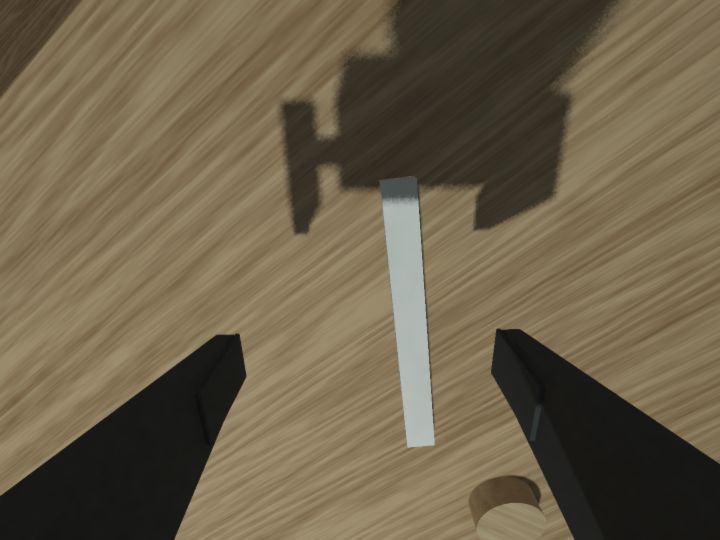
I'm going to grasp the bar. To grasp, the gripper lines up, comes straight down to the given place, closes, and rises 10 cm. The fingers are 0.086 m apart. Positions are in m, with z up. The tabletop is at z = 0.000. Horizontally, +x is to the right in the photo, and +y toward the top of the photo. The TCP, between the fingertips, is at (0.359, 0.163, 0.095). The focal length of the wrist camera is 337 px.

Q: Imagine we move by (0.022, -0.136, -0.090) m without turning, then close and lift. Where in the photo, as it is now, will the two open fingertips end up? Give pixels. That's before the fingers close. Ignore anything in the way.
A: (336, 443) and (454, 442)

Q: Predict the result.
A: It's held firmly, and lifts cleanly.
